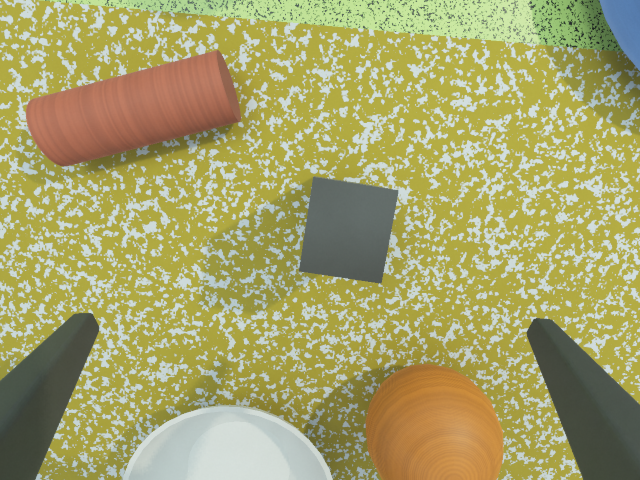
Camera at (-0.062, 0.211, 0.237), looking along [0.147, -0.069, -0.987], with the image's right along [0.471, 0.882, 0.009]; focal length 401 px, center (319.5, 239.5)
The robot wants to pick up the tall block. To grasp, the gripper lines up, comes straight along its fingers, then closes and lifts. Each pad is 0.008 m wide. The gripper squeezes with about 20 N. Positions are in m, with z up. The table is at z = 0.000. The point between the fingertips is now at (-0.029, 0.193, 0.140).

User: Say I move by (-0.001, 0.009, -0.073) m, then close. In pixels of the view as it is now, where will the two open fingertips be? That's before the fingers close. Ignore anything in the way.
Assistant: (205, 248) and (460, 252)

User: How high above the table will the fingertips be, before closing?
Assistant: 0.067 m

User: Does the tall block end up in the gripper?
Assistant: Yes

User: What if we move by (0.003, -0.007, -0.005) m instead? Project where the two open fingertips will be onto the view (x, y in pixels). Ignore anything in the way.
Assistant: (91, 333) and (500, 337)

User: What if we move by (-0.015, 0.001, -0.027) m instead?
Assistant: (119, 246) and (469, 251)

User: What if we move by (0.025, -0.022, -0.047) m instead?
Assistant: (151, 357) and (439, 360)

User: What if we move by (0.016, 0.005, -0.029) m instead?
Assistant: (184, 321) and (517, 325)

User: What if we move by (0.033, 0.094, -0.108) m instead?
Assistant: (400, 215) and (613, 218)

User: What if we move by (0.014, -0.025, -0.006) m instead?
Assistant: (57, 396) and (455, 400)

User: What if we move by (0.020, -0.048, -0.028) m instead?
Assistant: (54, 406) and (380, 409)
